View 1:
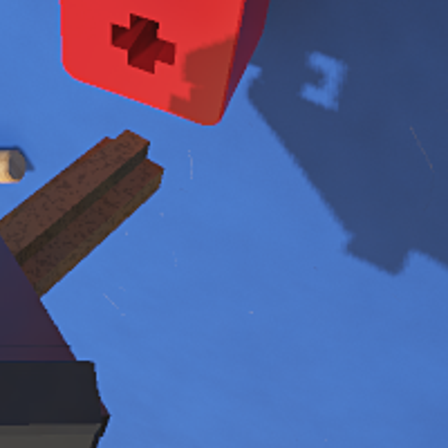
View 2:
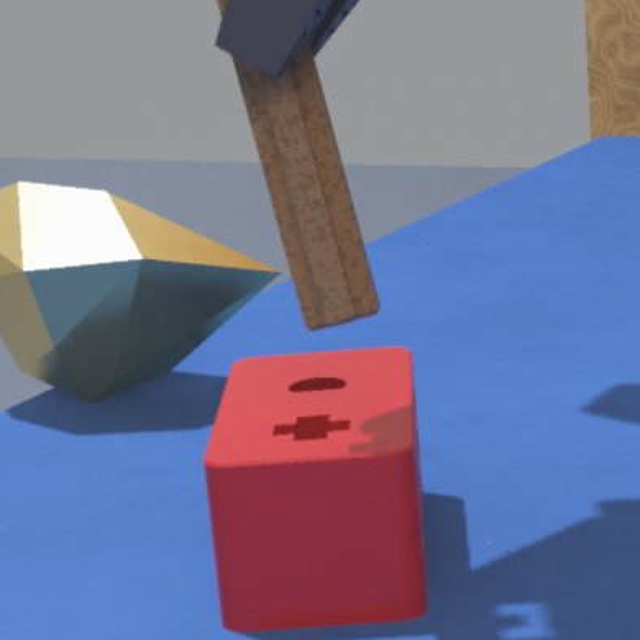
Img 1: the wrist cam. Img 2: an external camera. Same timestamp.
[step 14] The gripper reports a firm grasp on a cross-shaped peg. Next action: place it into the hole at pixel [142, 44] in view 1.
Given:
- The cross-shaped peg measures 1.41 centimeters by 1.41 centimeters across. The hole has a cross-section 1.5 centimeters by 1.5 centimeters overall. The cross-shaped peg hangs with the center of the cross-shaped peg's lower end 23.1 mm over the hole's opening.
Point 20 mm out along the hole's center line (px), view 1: (104, 102)
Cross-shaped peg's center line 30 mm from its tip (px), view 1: (44, 237)
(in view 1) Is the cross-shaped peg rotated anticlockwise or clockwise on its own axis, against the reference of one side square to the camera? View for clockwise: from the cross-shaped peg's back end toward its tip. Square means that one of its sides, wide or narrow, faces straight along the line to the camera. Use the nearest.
Anticlockwise
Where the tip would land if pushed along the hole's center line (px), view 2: (354, 440)
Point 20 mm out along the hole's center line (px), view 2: (302, 328)
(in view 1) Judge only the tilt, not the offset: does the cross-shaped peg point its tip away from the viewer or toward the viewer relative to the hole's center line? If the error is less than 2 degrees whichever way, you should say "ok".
Away
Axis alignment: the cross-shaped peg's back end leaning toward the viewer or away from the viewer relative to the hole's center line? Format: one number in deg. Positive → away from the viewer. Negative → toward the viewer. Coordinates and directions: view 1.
-8
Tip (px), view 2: (344, 322)
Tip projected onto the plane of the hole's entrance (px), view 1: (176, 89)
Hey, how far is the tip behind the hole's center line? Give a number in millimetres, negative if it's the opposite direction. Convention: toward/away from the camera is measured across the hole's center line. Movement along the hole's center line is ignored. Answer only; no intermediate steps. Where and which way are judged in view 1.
6.5
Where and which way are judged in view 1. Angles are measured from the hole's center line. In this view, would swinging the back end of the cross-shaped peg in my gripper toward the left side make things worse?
Yes
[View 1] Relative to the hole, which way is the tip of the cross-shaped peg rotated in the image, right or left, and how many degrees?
Right, 14 degrees
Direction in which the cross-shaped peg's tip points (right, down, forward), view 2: [0.26, 0.96, 0.09]
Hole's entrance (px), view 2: (311, 427)
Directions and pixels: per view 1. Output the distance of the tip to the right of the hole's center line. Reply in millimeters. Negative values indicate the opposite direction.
11.2
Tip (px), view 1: (135, 160)
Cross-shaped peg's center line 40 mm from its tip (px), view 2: (287, 111)
